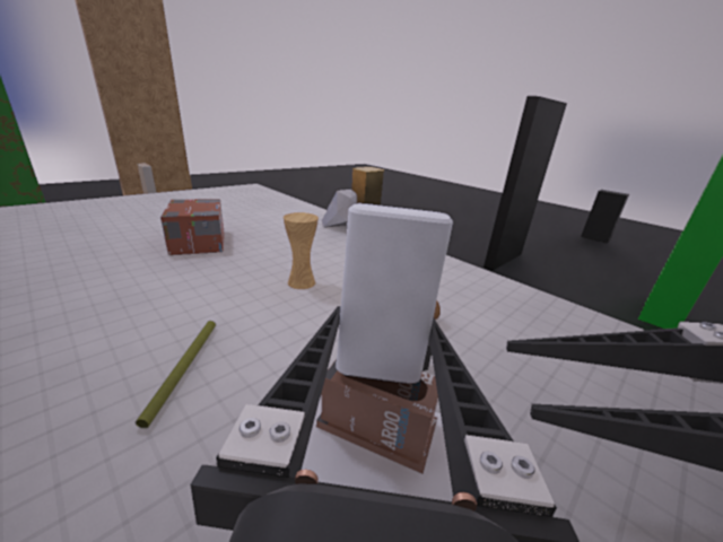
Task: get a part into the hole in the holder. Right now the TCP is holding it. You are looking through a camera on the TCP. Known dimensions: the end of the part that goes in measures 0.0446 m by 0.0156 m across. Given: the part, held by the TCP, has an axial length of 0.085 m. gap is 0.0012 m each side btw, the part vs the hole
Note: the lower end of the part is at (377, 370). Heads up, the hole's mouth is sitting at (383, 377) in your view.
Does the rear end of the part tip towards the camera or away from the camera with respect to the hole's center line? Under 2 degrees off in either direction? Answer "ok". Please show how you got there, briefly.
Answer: If it were straight, the part would be seen about 48° from end-on
It's seen about 51° from end-on
Its rear end leans 51 - 48 = 3° away from the camera, so its lower end points towards the camera
=> Away
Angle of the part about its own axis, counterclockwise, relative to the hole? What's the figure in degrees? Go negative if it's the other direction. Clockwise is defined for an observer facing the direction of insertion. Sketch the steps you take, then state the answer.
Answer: Across its lower end, its midline runs from (339, 365) to (417, 376)
Matched to the hole, that would run from (342, 358) to (416, 384)
So it's rolled about 18° counterclockwise
=> +18
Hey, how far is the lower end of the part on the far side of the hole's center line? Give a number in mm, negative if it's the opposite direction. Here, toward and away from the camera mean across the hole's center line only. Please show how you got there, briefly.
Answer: Lower end at (377, 370), hole at (383, 377)
Gap along the axis ≈ 3.3 mm
Pushed straight in, it lands at (377, 375)
Its miss has a component of 1.2 px away from the camera
Scale that way ≈ 1.34 px/mm
Offset = 1.2 / 1.34 = 0.9 mm
=> +0.9
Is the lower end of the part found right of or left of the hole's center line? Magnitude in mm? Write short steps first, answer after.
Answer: Lower end at (377, 370), hole at (383, 377)
Gap along the axis ≈ 3.3 mm
Pushed straight in, it lands at (377, 375)
Its miss has a component of 6.3 px left
Scale that way ≈ 1.89 px/mm
Offset = 6.3 / 1.89 = 3.3 mm
=> Left, 3.3 mm
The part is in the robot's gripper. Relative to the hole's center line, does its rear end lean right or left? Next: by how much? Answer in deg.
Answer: Right, 1 degree
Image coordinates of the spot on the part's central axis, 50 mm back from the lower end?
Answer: (390, 285)
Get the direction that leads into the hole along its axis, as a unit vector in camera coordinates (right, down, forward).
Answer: [-0.07, 0.90, 0.43]
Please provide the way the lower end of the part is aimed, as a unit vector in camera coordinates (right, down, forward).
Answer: [-0.10, 0.92, 0.38]
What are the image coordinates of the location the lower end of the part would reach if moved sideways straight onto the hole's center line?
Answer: (384, 372)
